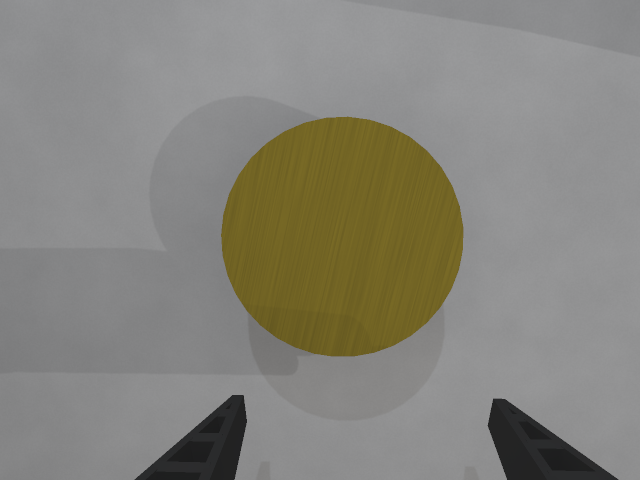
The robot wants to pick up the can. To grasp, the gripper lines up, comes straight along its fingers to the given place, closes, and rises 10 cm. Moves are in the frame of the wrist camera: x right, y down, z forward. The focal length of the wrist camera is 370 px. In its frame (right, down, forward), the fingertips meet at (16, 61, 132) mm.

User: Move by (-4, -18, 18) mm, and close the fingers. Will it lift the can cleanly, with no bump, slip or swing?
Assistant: No.

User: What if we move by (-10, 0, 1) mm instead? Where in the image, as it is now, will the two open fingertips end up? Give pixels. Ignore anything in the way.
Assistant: (218, 407) and (460, 411)
